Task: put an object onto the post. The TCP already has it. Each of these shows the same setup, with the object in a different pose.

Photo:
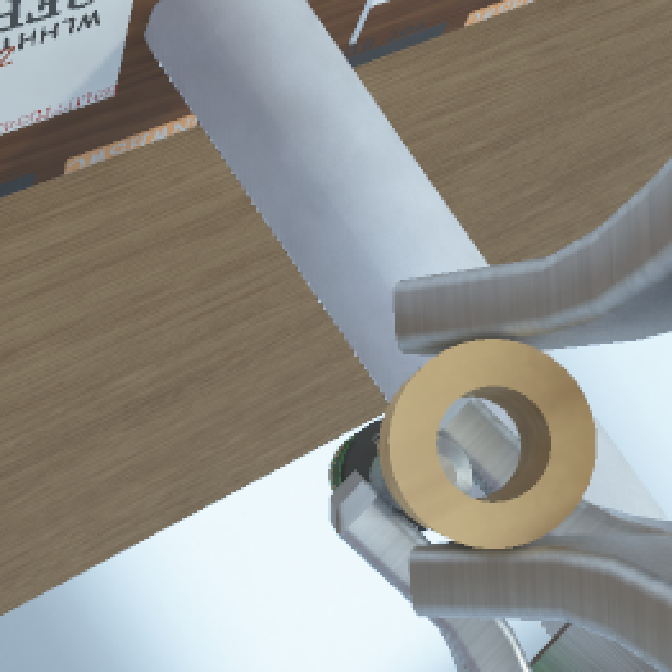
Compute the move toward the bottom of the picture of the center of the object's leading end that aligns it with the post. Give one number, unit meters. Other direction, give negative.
+0.0028
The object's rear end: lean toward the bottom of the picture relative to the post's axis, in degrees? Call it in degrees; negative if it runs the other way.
0
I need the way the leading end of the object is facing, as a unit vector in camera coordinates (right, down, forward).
[-0.16, -0.05, 0.98]
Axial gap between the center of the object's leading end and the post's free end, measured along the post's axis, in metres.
Hard to tell from nearly end-on: probably 0.0030 to 0.0170 m. A look from the side would settle it.

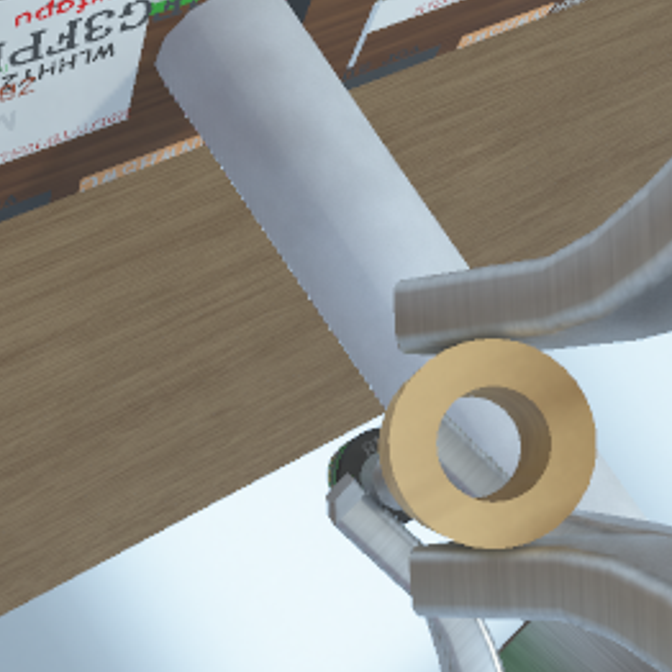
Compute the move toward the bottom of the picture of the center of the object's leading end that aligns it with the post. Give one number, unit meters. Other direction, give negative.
+0.0031
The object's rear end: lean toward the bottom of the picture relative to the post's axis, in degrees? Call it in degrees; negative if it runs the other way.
0
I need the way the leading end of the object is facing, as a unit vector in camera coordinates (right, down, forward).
[-0.16, -0.05, 0.98]
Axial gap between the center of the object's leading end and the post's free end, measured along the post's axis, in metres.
Hard to tell from nearly end-on: probably 0.0380 to 0.0560 m. A look from the side would settle it.

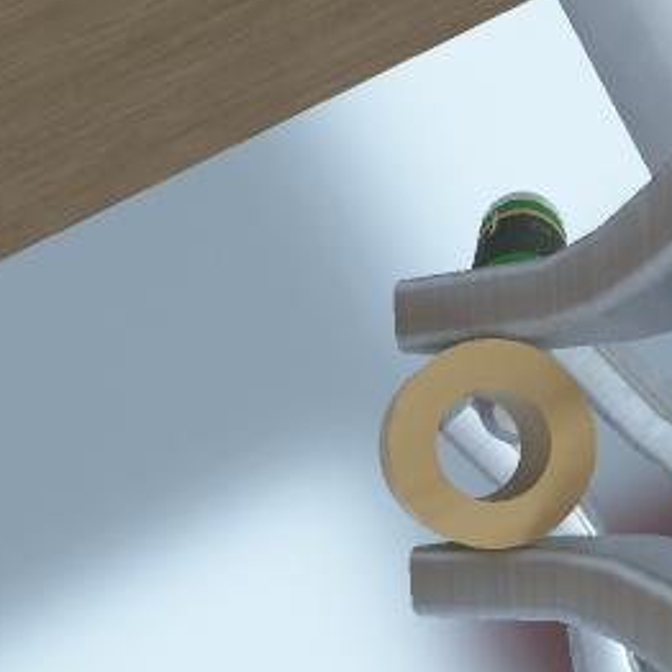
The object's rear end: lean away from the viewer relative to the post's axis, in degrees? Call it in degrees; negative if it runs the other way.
-19
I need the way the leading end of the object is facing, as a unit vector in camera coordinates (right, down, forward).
[-0.16, -0.05, 0.98]
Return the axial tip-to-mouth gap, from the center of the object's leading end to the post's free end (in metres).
0.0142

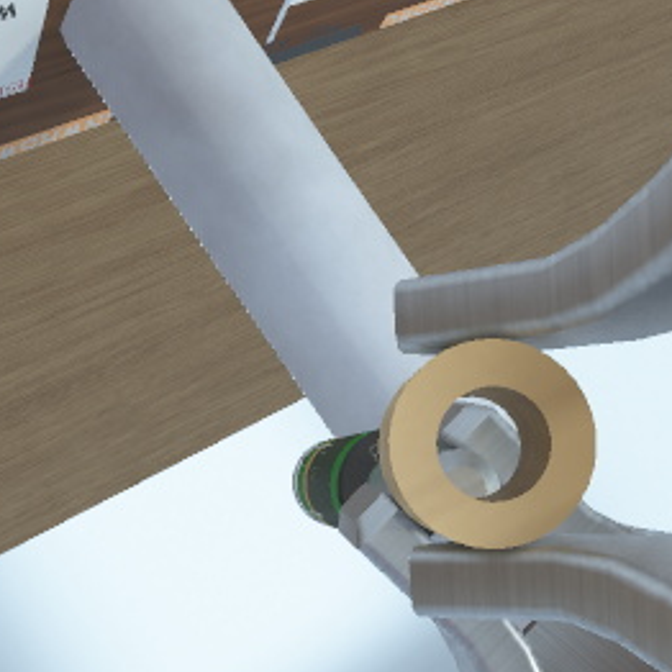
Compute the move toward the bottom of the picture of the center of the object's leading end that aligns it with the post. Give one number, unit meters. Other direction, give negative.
+0.0042
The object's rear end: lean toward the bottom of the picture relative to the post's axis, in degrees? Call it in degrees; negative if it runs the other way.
0
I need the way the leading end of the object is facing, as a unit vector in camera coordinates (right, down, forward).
[-0.16, -0.05, 0.98]
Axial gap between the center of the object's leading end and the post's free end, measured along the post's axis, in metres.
Hard to tell from nearly end-on: probably 0.0030 to 0.0170 m. A look from the side would settle it.

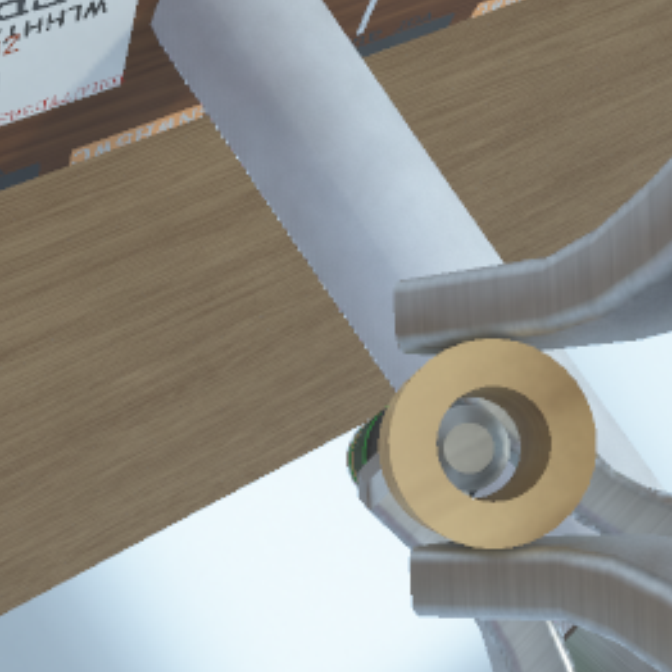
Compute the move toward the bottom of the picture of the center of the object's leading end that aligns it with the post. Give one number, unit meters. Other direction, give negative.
0.0000
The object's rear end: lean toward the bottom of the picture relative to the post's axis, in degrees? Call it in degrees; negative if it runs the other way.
0
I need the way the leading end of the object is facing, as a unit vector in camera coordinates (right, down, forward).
[-0.16, -0.05, 0.98]
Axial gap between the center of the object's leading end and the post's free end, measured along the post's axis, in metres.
Hard to tell from nearly end-on: probably 0.0000 to 0.0120 m. A look from the side would settle it.

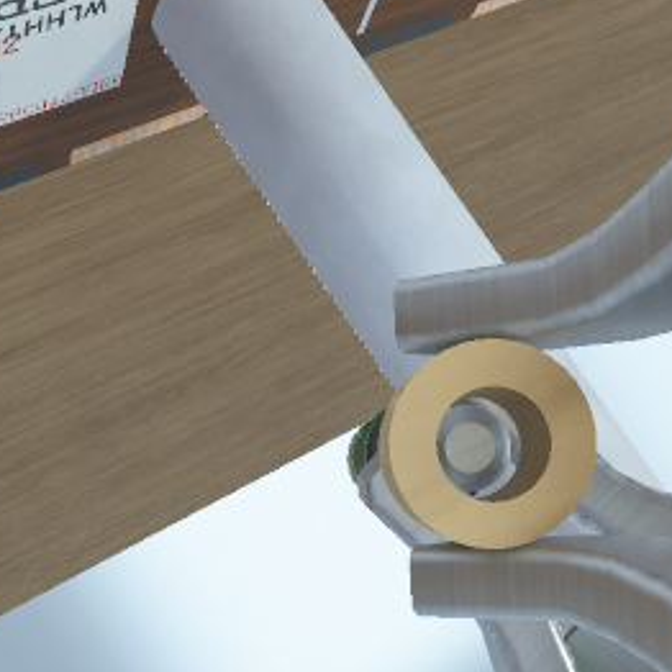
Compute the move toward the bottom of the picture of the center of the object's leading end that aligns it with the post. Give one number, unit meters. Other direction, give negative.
0.0000
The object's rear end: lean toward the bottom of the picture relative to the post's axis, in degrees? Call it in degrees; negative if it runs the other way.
0
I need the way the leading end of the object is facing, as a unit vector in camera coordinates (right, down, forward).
[-0.16, -0.05, 0.98]
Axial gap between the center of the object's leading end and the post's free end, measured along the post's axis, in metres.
Hard to tell from nearly end-on: probably 0.0000 to 0.0110 m. A look from the side would settle it.

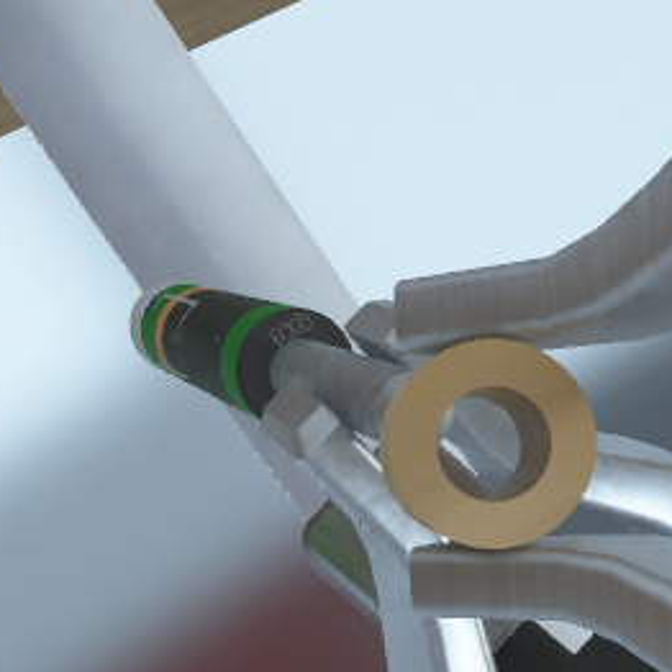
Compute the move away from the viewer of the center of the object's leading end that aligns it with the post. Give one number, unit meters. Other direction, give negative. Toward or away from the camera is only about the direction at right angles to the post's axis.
-0.0023
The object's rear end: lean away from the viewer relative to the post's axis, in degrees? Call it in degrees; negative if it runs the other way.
-19
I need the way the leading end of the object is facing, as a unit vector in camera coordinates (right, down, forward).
[-0.16, -0.05, 0.98]
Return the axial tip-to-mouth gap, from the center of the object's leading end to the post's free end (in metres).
0.0088
